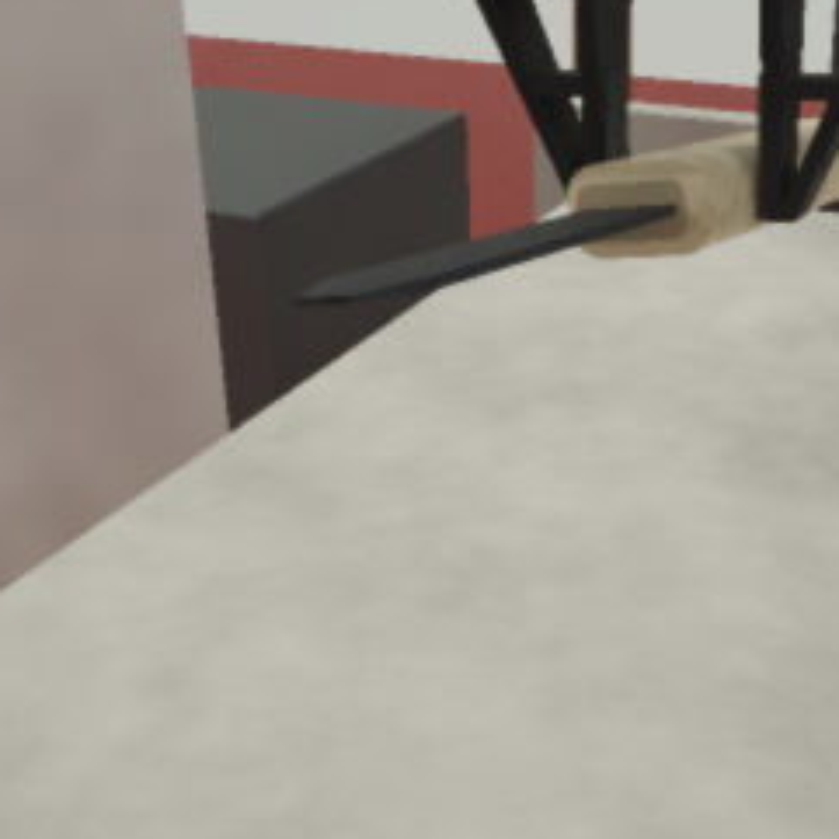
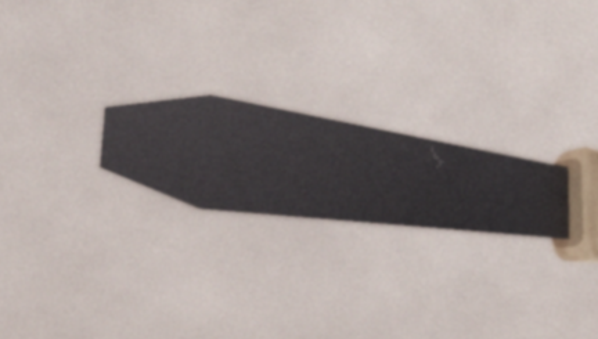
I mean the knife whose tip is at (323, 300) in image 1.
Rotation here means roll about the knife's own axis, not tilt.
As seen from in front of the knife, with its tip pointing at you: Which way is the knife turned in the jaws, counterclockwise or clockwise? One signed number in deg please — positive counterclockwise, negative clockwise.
+6
